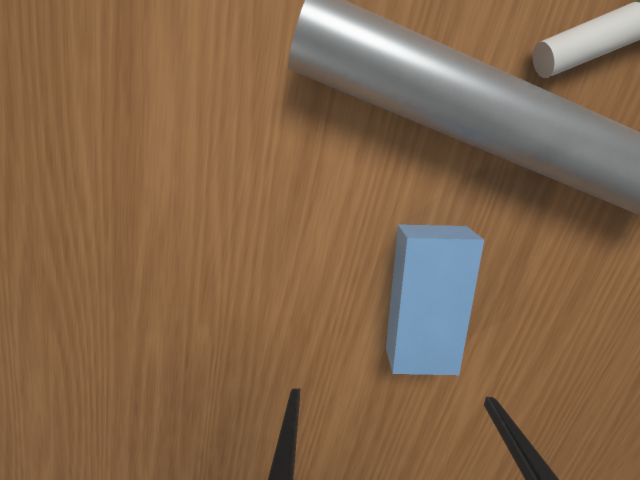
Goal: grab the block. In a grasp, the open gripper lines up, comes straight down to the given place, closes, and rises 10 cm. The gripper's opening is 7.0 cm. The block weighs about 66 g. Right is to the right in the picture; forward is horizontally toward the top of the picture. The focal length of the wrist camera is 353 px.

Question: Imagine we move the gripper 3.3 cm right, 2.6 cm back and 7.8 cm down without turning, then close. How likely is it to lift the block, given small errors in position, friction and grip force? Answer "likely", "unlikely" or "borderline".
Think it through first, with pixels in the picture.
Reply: Open fingertips: (363, 332) and (476, 337)
Their height above the table: 0.4 cm
Way in: clear.
The fingers overlap it by 1.9 cm from their tips.
Width at the pads: 3.7 cm
Once gripped, the pads press on it head-on.
Weight: about 66 g
Center of mass: (429, 300), 2.7 cm horizontally from the middle of where it's gripped
The pads can hold that.
Answer: likely

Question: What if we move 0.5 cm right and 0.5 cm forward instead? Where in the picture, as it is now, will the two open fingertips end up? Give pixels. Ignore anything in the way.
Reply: (314, 381) and (501, 389)

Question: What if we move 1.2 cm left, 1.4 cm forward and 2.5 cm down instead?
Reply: (275, 323) and (436, 330)

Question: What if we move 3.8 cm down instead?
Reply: (304, 334) and (450, 340)

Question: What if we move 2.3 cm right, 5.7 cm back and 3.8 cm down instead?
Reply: (350, 426) and (481, 432)

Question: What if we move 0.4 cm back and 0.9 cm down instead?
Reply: (301, 382) and (473, 390)

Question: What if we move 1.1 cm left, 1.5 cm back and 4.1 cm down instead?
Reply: (284, 355) and (423, 361)

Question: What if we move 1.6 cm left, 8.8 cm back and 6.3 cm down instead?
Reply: (282, 430) and (393, 435)
